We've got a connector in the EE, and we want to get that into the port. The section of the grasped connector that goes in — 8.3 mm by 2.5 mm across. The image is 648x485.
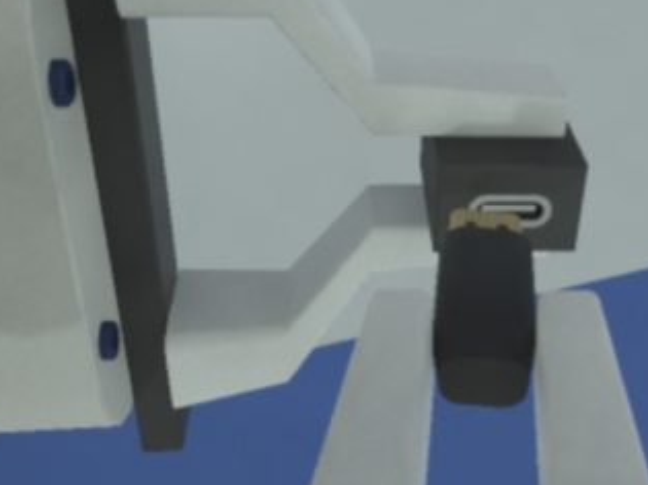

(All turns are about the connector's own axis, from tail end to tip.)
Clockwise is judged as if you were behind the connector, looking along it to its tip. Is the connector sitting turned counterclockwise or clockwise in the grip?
Clockwise
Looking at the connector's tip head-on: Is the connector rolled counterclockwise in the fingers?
Yes
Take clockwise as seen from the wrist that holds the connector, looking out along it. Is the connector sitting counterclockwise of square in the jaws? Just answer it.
No
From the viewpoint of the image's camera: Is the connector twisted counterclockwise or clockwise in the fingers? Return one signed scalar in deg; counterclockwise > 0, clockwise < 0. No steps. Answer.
-5.5
